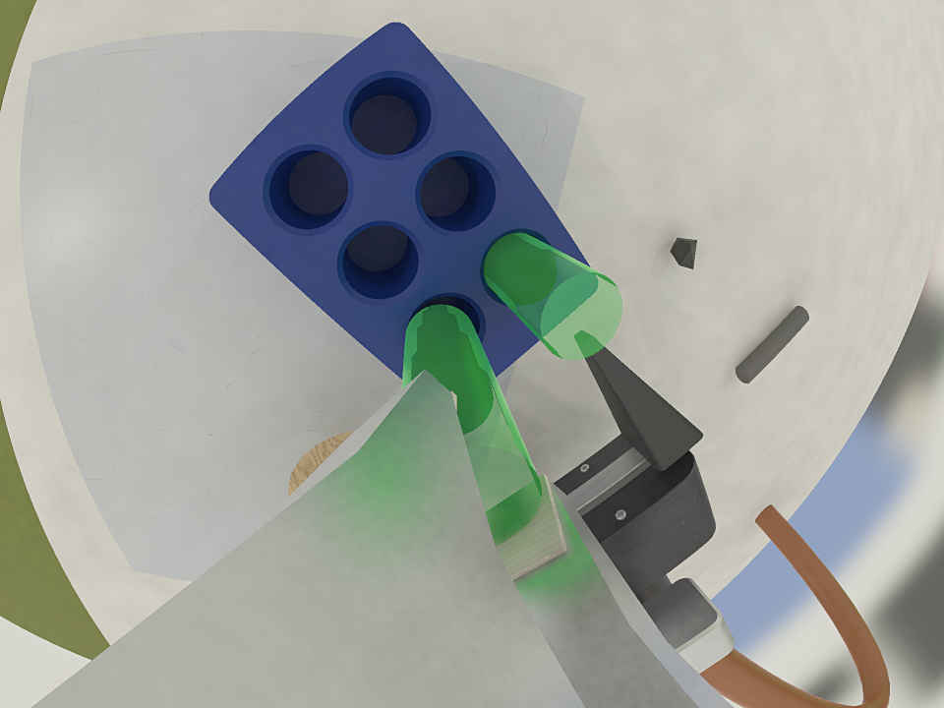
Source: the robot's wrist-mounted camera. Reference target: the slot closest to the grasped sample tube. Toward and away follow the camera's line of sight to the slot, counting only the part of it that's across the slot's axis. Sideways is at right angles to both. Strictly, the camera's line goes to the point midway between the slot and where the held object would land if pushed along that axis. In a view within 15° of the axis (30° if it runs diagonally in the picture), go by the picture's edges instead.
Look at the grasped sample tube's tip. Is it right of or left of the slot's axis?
Left

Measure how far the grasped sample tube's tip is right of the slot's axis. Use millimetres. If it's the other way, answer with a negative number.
-3

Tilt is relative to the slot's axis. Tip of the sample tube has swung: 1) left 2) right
2

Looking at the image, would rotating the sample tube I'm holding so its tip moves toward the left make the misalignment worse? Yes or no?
No

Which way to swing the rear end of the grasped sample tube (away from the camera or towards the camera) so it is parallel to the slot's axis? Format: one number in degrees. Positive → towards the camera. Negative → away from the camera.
-8

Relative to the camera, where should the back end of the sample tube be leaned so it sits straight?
Away from the camera
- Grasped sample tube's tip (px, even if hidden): [440, 337]
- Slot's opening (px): [447, 331]
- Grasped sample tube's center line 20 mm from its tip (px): [444, 361]
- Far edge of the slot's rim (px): [459, 358]
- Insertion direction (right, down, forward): [-0.26, -0.46, 0.85]
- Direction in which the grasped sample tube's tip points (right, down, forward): [-0.13, -0.37, 0.92]
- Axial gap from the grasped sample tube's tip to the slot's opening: 3 mm
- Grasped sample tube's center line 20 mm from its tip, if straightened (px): [454, 367]
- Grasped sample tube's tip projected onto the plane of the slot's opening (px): [438, 334]
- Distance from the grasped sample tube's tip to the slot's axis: 3 mm
